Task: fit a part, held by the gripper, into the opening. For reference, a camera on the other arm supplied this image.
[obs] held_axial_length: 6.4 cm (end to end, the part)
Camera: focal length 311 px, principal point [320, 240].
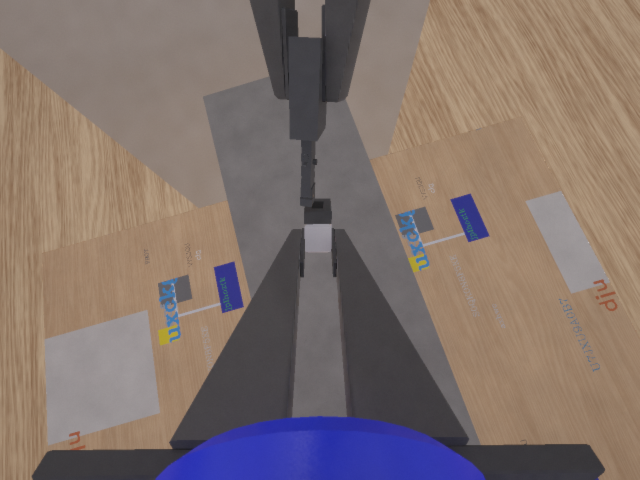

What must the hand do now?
Swing the part's back end 2° left, pivoting on its tip. Twist it 9° counterclockwise, as seen from its back end. Move the part 4.9 mm right and 8.8 mm to the far side. Then push it straight in.
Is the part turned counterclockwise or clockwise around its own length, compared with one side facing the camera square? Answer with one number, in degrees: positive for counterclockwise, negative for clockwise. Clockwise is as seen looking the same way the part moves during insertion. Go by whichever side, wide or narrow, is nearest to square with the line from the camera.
-10
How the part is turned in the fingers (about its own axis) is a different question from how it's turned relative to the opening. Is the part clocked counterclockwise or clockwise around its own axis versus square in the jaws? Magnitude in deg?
Counterclockwise, 17°
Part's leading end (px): [307, 202]
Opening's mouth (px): [317, 204]
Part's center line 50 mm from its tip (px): [309, 82]
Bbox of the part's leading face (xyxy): [300, 198, 314, 207]
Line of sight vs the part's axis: 65°
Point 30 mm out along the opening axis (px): [317, 142]
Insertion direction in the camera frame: [0.00, 0.86, 0.50]
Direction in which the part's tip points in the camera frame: [-0.04, 0.85, 0.53]
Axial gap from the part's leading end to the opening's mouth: 4.9 mm
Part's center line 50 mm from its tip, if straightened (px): [304, 82]
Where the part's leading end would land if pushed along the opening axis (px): [307, 212]
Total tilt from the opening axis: 3°
